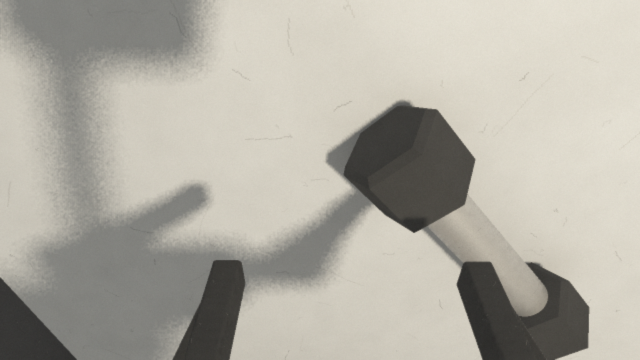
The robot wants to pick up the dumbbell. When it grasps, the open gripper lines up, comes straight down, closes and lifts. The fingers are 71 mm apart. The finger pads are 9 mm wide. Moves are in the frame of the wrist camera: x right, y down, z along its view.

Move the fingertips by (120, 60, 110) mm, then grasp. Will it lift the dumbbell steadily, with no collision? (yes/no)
no
